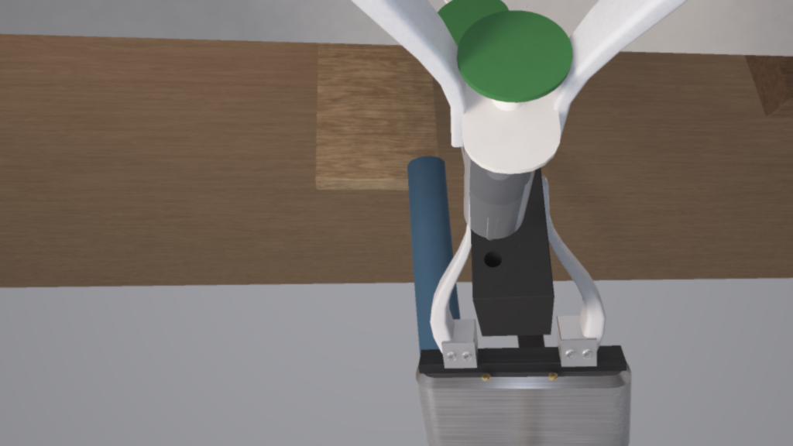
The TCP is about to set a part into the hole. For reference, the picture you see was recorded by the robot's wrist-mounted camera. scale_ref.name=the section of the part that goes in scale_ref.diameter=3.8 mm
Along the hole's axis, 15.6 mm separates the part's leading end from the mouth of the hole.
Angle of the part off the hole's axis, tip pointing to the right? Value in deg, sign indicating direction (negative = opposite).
-6.1

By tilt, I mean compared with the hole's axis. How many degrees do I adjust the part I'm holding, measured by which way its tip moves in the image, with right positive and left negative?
6.1°

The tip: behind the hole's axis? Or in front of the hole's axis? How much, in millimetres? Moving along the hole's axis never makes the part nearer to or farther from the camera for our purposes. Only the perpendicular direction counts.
Behind, 2 mm

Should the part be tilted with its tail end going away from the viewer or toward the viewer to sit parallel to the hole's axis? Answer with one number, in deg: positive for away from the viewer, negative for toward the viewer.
+4.4

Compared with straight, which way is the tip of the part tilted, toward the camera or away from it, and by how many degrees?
Away from the camera, 4.4°
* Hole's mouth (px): (492, 259)
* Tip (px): (490, 236)
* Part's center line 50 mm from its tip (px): (499, 167)
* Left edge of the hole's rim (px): (484, 260)
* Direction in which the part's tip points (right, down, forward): [0.10, 0.43, 0.90]
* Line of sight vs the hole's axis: 25.3 deg
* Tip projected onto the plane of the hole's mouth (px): (493, 254)
